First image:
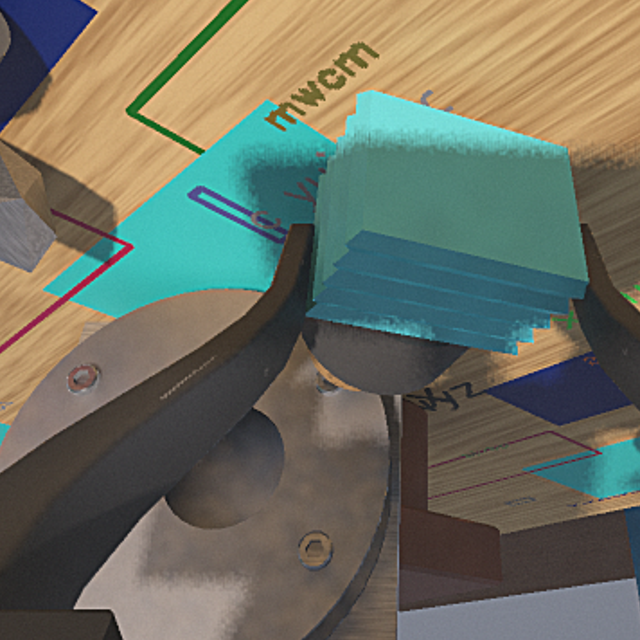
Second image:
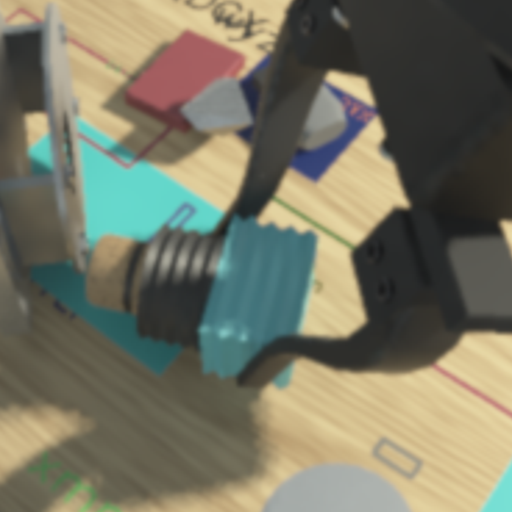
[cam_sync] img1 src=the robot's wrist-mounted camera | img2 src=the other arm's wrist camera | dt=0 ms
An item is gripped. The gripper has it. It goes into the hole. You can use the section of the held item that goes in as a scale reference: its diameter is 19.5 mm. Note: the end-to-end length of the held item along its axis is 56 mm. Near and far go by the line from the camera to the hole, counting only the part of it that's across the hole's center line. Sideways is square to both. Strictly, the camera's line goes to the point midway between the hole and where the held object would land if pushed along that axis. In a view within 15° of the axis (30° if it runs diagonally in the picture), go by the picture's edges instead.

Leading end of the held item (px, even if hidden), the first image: (353, 344)
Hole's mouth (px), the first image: (223, 463)
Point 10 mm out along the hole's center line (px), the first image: (210, 444)
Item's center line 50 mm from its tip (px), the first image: (460, 205)
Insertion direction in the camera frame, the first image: [0.00, 0.62, 0.79]
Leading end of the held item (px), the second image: (98, 268)
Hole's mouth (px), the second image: (69, 153)
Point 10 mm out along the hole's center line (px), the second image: (107, 149)
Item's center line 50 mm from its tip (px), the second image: (283, 308)
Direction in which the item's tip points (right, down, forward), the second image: [-0.97, -0.19, 0.13]
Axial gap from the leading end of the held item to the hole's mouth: 3.7 mm
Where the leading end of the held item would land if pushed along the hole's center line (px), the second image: (84, 270)
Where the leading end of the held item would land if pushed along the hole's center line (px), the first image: (355, 352)
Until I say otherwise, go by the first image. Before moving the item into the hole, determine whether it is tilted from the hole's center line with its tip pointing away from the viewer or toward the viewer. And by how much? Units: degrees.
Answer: Away, 11°
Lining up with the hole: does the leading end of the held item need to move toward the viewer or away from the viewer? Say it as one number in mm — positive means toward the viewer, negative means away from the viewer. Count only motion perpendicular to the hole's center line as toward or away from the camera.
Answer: 9.7
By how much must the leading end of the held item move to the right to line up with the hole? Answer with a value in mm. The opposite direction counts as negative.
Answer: -29.9
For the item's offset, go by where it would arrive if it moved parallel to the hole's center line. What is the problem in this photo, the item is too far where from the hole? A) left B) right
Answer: B
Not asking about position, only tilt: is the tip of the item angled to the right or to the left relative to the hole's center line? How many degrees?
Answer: Left, 19°
